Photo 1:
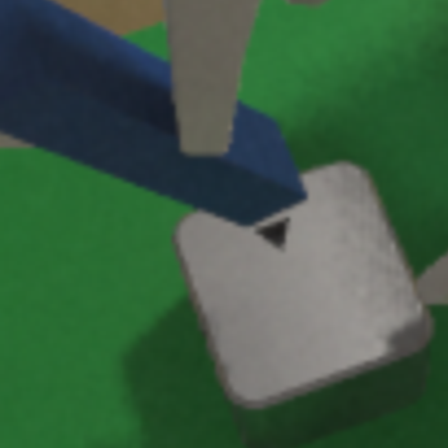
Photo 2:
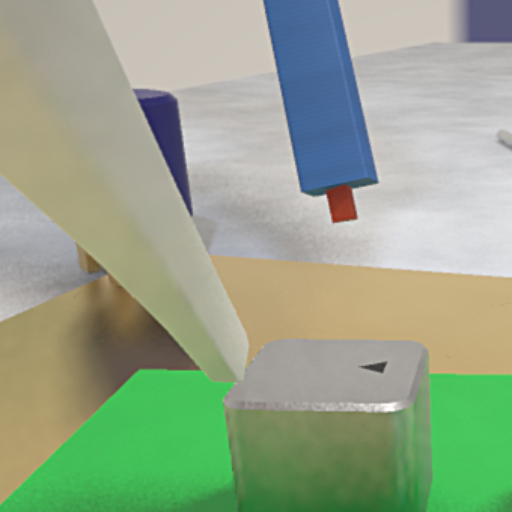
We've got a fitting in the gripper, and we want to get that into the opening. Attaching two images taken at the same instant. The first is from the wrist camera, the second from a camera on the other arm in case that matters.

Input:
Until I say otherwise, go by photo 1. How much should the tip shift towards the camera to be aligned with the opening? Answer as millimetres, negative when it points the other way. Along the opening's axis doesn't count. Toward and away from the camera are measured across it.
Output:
-3.0
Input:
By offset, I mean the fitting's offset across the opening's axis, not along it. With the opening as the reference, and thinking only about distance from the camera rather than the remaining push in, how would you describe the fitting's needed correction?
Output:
Further from the camera
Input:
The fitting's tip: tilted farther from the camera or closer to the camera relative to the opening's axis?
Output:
Farther
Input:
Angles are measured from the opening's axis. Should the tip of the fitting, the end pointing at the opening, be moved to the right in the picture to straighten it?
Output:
No
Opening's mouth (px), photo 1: x=275, y=233
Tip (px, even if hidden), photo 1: x=270, y=178
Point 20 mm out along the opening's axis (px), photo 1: x=265, y=169
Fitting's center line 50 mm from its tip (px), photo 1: x=112, y=105
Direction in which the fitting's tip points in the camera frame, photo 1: [0.28, 0.14, 0.95]
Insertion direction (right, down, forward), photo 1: [0.08, 0.43, 0.90]
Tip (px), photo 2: x=347, y=220
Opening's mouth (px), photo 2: x=376, y=367
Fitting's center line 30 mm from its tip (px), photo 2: x=304, y=15
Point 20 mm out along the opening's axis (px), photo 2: x=368, y=244
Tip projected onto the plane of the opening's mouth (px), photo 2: x=357, y=366
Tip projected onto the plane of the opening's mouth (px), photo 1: x=281, y=253
